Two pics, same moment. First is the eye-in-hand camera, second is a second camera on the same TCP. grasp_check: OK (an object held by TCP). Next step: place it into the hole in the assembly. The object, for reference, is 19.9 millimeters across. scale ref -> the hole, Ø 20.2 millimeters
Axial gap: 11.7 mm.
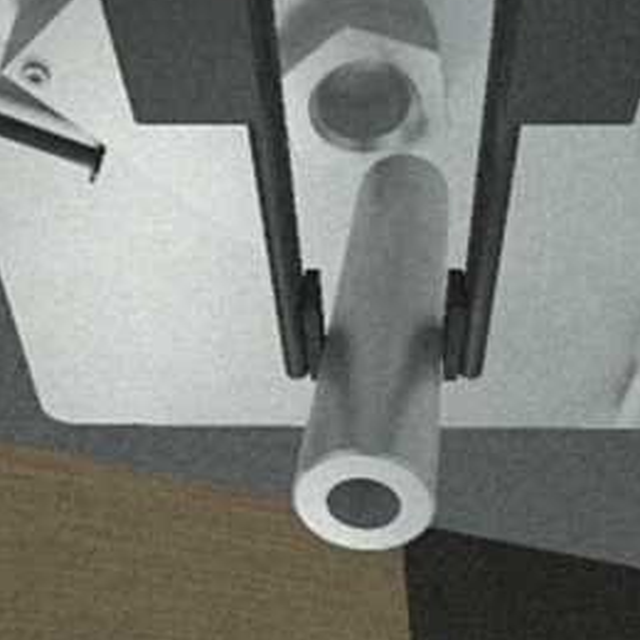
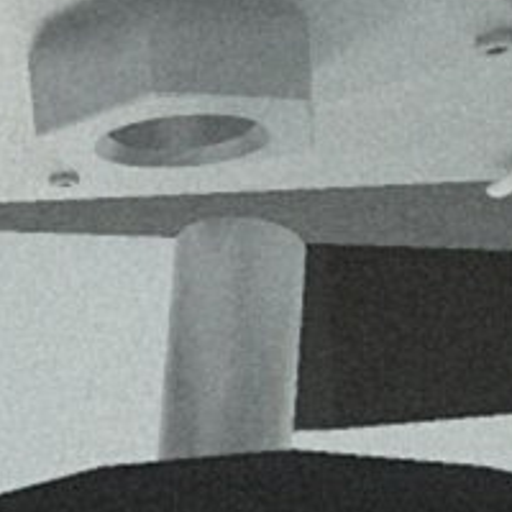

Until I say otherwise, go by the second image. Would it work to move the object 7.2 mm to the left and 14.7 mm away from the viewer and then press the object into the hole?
Not yet. That move goes the wrong way. Tilt the object's rear end 8.0° to the right and 15.8° away from the viewer, pivoting on its tip. Shift the object 7.2 mm to the left and 14.7 mm toward the viewer. Then guide it straight in.
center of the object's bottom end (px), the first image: (404, 195)
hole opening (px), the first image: (364, 109)
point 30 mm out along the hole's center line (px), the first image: (373, 208)
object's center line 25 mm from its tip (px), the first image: (396, 256)
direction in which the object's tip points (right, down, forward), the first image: [0.08, -0.61, 0.79]
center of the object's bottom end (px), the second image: (240, 248)
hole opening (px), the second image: (182, 143)
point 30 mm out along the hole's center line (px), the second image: (198, 369)
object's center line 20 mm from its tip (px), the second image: (230, 375)
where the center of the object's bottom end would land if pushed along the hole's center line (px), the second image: (235, 167)
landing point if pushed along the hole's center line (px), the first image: (399, 159)
